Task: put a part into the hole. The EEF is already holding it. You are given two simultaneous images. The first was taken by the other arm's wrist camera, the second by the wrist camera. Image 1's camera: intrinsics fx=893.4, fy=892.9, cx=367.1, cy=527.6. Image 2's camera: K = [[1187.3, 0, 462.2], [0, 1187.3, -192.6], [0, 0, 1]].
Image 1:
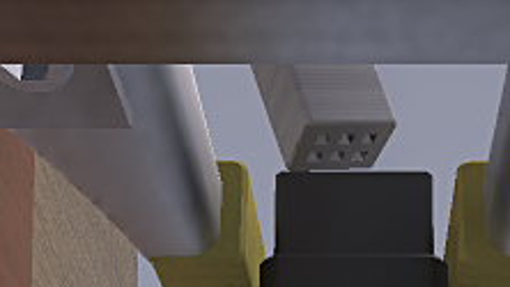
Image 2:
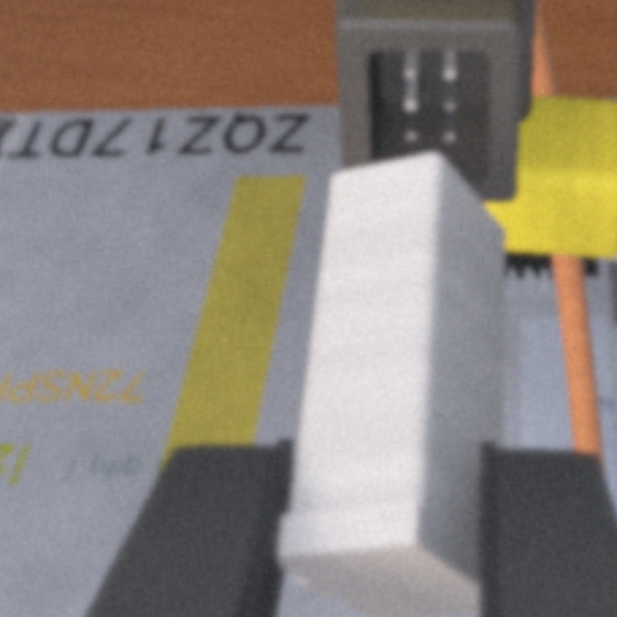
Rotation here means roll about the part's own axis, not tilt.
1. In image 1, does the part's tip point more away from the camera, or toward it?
toward
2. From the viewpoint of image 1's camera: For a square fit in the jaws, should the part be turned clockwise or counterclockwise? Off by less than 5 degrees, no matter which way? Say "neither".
counterclockwise
